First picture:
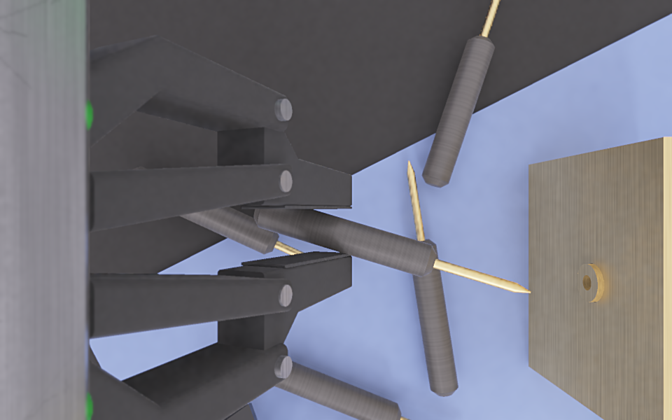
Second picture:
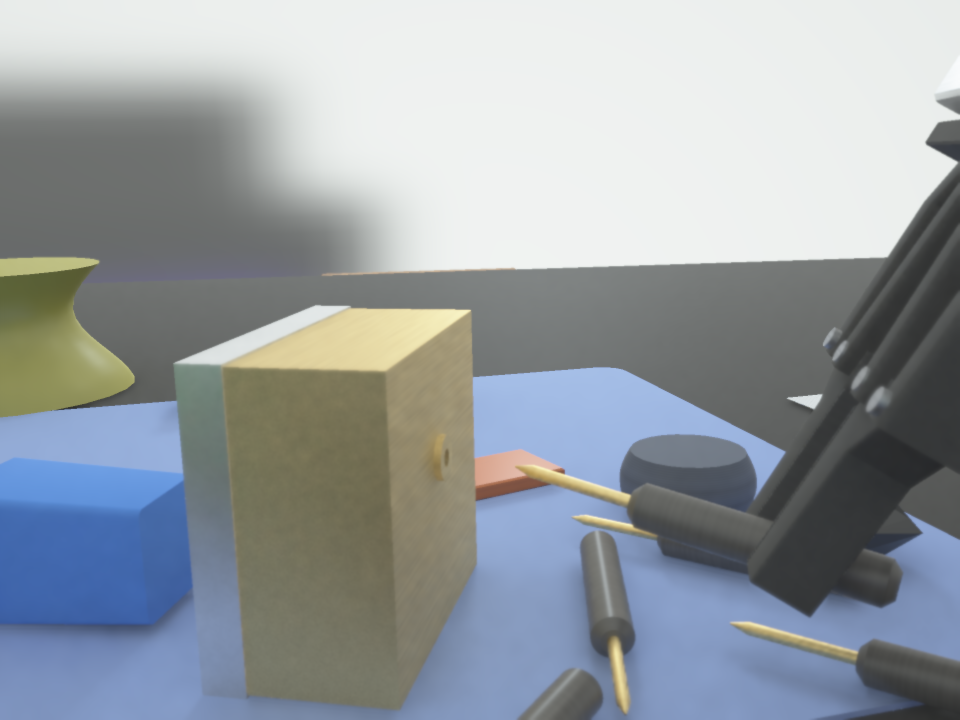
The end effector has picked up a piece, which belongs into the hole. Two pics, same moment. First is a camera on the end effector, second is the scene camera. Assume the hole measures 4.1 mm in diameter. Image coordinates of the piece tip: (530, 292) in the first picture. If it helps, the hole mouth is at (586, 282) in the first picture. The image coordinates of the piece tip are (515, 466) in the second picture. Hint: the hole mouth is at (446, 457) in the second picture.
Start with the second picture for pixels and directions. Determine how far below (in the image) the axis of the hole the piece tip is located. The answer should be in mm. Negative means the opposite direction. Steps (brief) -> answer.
Leading end at (515, 466), hole at (446, 457)
Gap along the axis ≈ 14.6 mm
Pushed straight in, it lands at (450, 463)
Its miss has a component of 5.3 px toward the bottom of the picture
Scale that way ≈ 4.59 px/mm
Offset = 5.3 / 4.59 = 1.2 mm
=> 1.2
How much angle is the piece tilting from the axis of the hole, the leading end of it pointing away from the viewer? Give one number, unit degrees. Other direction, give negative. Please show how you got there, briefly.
If it were straight, the piece would be seen about 80° from end-on
It's seen about 68° from end-on
Its tail end leans 80 - 68 = 12° toward the viewer, so its leading end points away from the viewer
=> 12
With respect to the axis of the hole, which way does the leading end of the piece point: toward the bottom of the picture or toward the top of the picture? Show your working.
Leading end at (515, 466)
50 mm back along its center line: (742, 537)
If it were straight, that would be at (753, 476)
The difference has a component of 59.4 px toward the bottom of the picture
At about 5.02 px/mm, that's 59.4 / 5.02 = 11.8 mm
Its tail end leans asin(11.8 / 50) = 14° that way, so its leading end points toward the top of the picture
=> Up
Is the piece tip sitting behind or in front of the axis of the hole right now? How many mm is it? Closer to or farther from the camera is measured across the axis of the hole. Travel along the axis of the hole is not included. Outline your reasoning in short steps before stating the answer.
The second picture: leading end at (515, 466), hole at (446, 457)
The first picture: leading end at (530, 292), hole at (586, 282)
Let g be the gap along the axis, d the offset away from the second picture's camera, and s the offset downward in the second picture
s ≈ 1.2 mm
In the second picture it looks 15.0 mm out along the axis: 0.97 g + 0.24 d = 15.0
In the first picture it looks 2.4 mm across the axis (down is positive): 0.89 d - 0.45 s = 2.4
Solving: g = 14.6 mm, d = 3.3 mm
=> Behind, 3.3 mm
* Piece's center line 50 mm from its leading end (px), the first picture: (354, 239)
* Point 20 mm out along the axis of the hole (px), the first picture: (514, 283)
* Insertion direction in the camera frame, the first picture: [1.00, 0.00, 0.06]
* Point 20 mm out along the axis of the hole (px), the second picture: (537, 461)
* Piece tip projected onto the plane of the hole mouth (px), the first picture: (582, 291)
